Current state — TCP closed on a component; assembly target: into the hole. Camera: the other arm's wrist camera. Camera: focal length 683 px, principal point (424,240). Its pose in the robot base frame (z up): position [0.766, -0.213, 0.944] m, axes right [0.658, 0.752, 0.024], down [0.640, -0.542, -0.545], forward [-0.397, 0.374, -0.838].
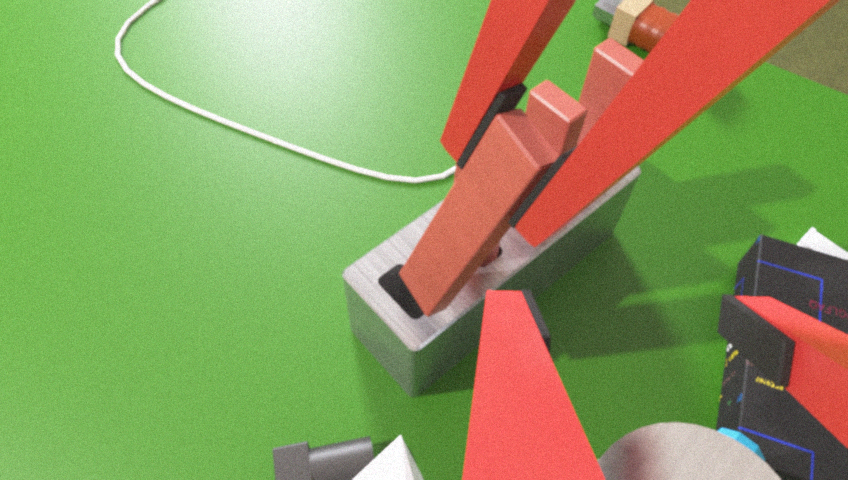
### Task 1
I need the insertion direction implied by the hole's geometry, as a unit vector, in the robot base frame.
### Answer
[0.00, 0.00, -1.00]
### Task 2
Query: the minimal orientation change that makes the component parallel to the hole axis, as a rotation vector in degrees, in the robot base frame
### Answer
[15, -11, 0]
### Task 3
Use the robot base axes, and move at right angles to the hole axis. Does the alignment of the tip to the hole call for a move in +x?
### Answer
No
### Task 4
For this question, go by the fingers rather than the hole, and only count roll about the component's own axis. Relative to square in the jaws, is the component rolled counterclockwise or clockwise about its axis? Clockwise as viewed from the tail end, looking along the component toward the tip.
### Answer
Clockwise
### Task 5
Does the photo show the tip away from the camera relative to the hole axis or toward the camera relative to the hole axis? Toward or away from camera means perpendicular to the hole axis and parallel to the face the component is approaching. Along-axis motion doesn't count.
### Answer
Toward
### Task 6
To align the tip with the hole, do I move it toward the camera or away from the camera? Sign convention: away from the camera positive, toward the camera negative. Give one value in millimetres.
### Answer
6
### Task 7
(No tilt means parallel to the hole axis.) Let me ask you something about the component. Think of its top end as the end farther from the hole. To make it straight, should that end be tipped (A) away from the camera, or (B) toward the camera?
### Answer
B
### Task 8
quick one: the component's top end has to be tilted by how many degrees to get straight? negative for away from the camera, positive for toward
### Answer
+1.7°
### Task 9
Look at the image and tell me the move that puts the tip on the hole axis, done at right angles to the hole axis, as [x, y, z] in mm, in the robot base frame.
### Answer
[-8.0, 0.2, 0.0]
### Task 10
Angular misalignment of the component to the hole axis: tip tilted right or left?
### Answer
Left
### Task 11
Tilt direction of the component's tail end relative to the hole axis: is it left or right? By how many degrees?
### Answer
18.0 degrees right
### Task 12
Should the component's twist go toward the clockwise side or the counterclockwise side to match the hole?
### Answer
counterclockwise
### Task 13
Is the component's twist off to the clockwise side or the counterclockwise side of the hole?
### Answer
clockwise
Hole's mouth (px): (407,290)
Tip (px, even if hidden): (422,291)
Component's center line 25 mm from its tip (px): (448,253)
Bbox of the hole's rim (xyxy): [374, 261, 440, 322]
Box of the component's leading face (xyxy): [400, 267, 444, 316]
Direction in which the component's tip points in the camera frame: [-0.33, 0.53, 0.78]
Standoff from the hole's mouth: 11 mm
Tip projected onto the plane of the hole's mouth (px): (421,306)
